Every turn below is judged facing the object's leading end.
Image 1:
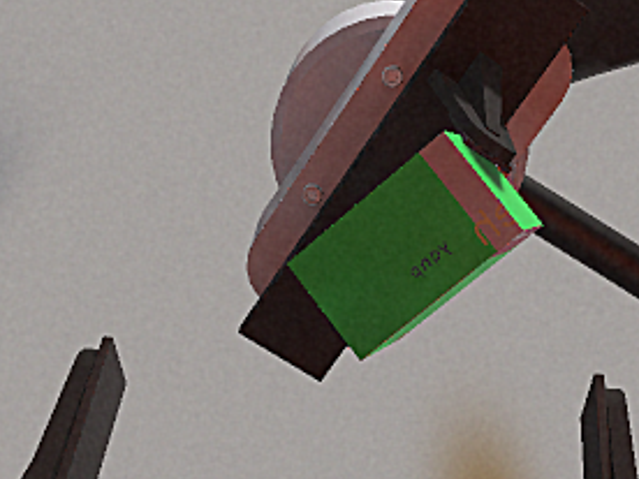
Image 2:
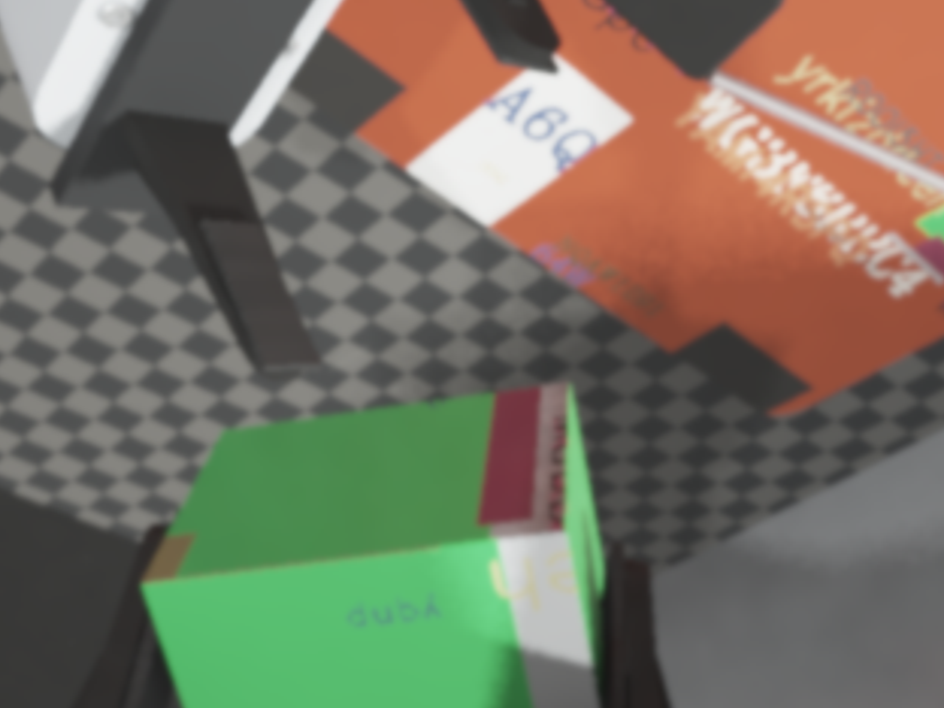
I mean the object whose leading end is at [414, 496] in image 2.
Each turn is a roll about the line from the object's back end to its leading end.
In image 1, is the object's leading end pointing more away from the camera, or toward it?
Toward
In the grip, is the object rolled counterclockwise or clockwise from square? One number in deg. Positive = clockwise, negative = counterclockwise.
14
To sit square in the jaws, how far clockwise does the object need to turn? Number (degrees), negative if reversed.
-14
